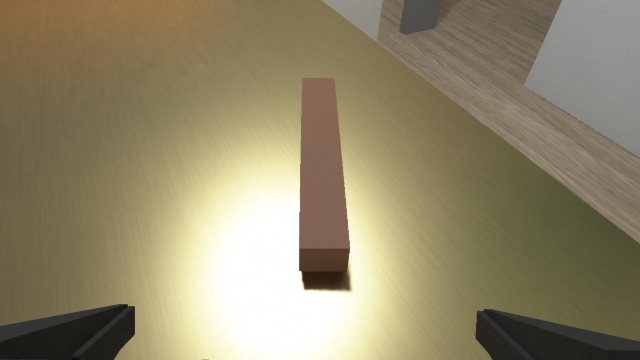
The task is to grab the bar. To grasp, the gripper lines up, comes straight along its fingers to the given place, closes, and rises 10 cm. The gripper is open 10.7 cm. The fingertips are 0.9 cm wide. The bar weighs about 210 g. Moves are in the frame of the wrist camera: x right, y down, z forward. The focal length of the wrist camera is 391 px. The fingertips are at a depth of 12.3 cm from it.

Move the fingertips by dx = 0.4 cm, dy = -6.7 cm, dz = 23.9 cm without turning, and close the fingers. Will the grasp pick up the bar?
Yes

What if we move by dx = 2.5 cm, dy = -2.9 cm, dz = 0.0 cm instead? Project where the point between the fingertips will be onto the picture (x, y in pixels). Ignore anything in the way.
[387, 229]

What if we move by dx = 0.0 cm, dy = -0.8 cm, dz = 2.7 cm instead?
[309, 275]

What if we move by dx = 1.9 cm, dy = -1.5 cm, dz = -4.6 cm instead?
[395, 330]

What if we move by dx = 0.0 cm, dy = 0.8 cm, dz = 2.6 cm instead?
[309, 317]

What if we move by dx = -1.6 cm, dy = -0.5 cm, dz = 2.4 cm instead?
[266, 284]
